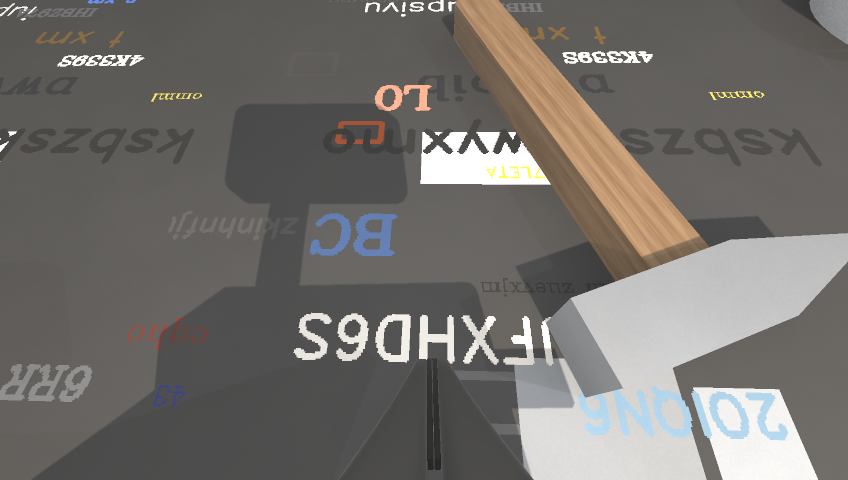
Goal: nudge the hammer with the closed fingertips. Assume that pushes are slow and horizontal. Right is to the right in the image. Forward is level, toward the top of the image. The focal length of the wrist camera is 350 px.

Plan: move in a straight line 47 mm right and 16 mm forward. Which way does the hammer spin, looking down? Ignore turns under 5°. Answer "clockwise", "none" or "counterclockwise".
none
